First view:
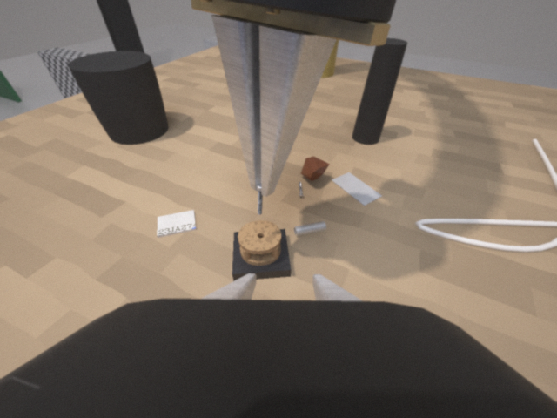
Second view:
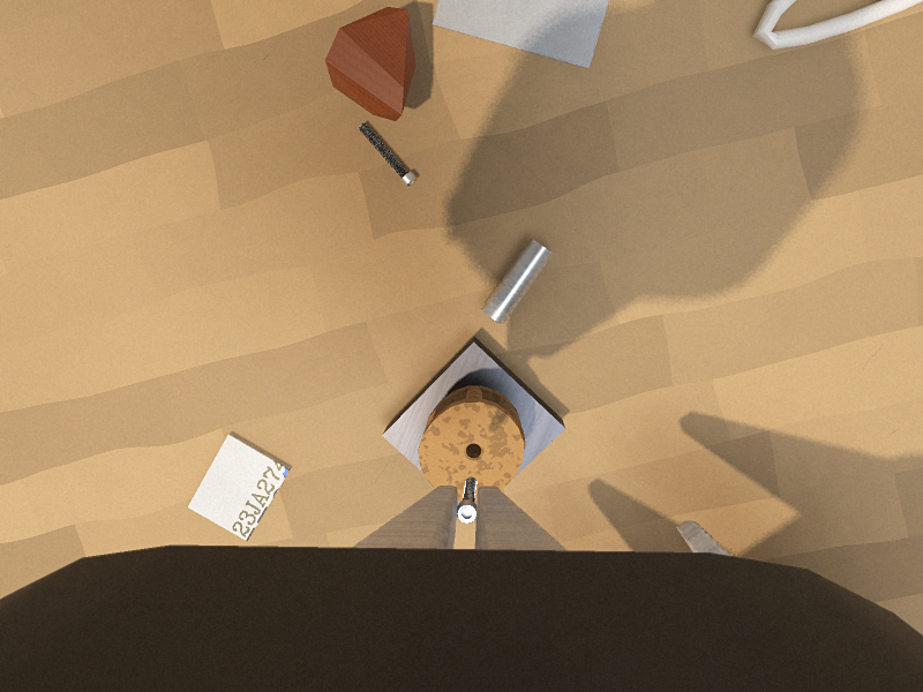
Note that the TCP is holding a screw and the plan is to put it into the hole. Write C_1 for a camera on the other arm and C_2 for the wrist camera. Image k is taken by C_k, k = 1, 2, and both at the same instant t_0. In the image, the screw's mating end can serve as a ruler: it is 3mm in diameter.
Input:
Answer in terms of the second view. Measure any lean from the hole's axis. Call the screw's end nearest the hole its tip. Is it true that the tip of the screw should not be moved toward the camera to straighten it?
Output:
No
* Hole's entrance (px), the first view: [260, 235]
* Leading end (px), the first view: [259, 213]
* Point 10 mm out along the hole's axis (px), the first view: [260, 225]
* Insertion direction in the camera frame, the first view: [-0.02, 0.70, 0.72]
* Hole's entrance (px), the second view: [473, 451]
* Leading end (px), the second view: [471, 482]
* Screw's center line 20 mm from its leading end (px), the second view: [467, 509]
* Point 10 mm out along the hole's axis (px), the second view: [472, 464]
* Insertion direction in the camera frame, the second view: [0.05, -0.20, 0.98]
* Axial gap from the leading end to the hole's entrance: 22.1 mm
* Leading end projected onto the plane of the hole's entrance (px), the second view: [473, 450]
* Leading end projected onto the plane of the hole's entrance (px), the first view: [261, 234]

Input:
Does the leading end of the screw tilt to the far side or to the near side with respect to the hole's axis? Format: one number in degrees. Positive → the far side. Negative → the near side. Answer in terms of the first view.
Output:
-4.5

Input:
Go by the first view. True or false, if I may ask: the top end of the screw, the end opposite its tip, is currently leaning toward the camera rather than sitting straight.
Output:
False
